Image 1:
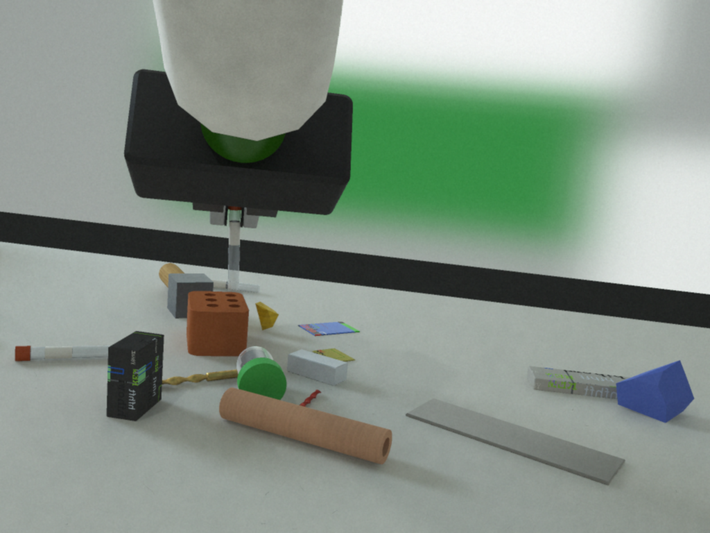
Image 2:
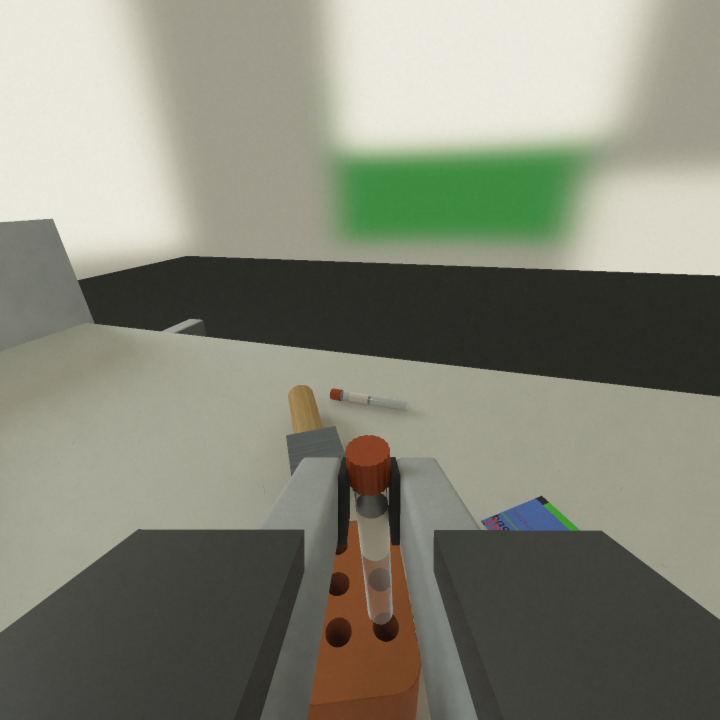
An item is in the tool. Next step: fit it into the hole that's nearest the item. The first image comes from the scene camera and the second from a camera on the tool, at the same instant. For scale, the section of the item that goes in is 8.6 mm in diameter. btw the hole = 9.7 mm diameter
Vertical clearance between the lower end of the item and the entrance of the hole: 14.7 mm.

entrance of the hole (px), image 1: (234, 305)
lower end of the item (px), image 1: (233, 288)
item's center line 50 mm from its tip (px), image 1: (234, 227)
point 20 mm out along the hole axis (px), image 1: (236, 281)
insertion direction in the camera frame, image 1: [-0.09, 0.98, 0.19]
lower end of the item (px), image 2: (380, 611)
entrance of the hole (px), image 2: (385, 626)
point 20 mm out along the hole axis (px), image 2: (385, 594)
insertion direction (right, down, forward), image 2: [0.02, 0.89, 0.45]
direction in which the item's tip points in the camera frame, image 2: [0.06, 0.87, 0.49]
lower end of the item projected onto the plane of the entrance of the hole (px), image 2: (380, 634)
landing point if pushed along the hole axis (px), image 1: (232, 306)

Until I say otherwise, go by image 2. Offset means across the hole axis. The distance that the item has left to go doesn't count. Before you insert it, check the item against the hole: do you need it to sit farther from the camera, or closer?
Farther

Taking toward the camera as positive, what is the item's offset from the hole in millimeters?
2.8 mm

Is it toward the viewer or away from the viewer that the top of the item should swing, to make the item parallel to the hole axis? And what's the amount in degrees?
away, 3 degrees

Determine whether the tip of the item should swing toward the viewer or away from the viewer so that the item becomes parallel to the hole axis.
toward

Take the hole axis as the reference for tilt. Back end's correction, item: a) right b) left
a

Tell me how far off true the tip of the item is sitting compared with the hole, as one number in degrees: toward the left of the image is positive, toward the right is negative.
-2°

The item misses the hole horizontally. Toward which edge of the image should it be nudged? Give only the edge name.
right

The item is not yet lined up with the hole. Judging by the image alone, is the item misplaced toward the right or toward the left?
Toward the left

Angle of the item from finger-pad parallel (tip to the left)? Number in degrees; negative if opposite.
-3
